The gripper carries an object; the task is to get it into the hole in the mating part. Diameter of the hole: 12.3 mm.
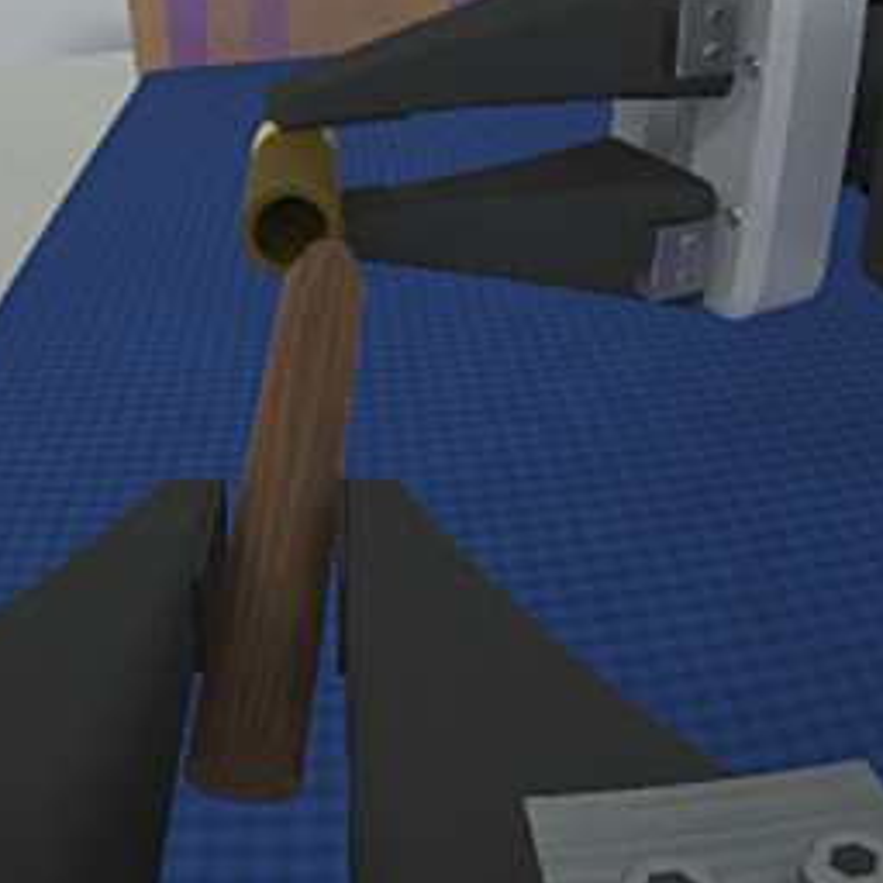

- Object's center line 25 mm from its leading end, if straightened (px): (331, 335)

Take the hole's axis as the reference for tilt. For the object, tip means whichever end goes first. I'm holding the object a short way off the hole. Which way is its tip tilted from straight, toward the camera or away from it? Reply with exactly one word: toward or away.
toward

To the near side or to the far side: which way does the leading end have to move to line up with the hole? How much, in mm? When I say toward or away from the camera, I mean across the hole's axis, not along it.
0.4 mm to the far side
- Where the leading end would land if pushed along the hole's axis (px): (329, 230)
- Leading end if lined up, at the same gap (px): (289, 258)
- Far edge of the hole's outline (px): (290, 266)
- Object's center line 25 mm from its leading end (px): (311, 369)

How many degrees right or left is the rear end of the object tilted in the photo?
6° left.
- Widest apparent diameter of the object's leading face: 44 px
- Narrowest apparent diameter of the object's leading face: 35 px
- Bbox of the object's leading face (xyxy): [307, 238, 351, 274]
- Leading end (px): (329, 256)
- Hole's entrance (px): (290, 231)
